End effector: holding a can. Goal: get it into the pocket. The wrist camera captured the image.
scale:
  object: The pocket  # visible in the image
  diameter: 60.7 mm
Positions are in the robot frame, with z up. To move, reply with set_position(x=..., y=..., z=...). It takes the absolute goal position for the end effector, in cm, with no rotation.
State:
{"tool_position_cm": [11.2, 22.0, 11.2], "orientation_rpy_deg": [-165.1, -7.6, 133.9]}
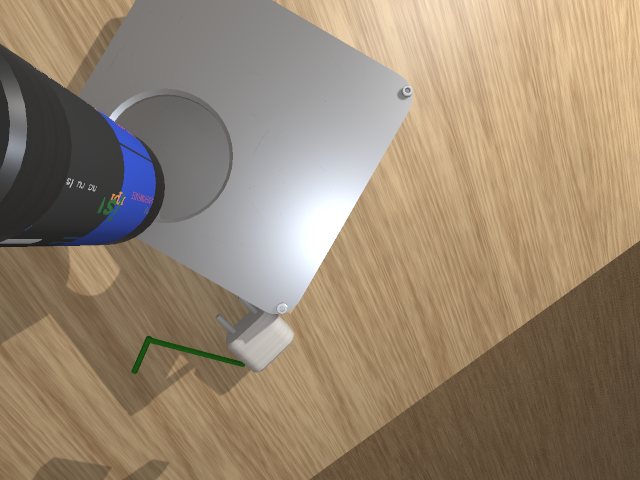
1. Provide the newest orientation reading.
[-165.1, -7.6, 133.9]
